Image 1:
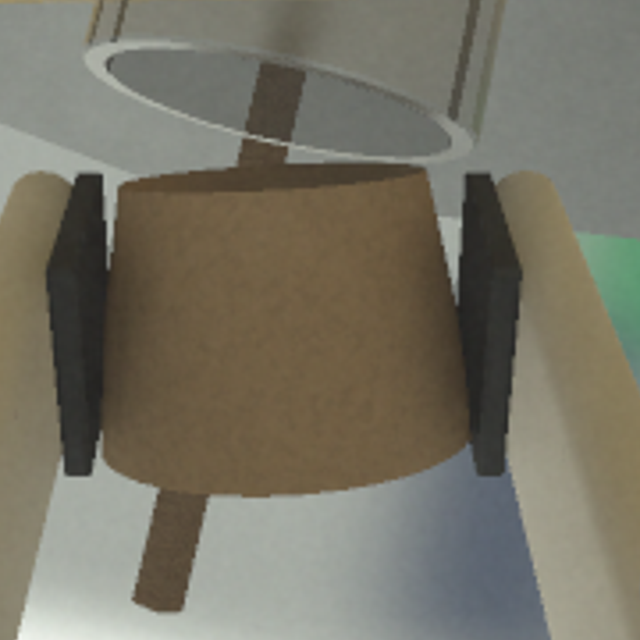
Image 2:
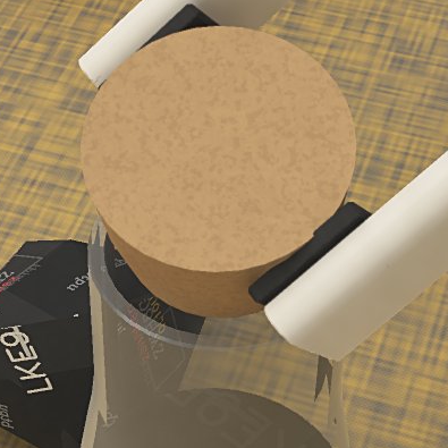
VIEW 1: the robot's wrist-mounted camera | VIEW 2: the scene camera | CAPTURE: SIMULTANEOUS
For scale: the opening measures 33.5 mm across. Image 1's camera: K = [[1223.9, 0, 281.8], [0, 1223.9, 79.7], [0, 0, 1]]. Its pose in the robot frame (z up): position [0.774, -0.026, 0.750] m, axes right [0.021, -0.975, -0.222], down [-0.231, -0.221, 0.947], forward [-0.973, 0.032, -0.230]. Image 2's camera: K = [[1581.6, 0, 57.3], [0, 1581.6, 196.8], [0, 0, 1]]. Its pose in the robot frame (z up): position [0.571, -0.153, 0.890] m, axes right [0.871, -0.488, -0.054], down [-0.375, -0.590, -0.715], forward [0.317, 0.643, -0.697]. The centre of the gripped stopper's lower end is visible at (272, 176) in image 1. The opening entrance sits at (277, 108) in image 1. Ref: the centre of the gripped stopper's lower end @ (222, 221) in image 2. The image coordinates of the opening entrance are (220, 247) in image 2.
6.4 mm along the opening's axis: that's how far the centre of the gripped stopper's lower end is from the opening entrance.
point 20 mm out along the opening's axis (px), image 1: (228, 317)
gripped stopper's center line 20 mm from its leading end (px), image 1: (284, 388)
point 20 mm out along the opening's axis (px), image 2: (222, 144)
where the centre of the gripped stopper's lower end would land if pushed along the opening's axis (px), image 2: (221, 253)
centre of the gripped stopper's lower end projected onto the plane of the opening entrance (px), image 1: (287, 111)
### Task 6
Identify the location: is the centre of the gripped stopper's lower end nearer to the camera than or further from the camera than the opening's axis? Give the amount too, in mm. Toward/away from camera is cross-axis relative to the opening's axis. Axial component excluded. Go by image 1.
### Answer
0 mm
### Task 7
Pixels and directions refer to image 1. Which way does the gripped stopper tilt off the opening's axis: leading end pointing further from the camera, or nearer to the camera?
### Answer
nearer
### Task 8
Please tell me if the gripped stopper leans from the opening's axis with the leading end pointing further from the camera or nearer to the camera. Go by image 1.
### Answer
nearer
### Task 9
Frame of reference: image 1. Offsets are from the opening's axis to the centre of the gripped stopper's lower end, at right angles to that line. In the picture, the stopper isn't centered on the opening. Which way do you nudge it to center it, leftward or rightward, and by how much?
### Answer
Leftward, 1 mm
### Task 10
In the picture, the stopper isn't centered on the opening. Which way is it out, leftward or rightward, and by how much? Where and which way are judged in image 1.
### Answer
Rightward, 1 mm
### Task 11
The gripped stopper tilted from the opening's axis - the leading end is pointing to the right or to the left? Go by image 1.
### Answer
left
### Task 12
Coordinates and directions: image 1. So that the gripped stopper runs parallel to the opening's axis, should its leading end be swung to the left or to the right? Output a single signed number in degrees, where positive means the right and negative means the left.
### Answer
16
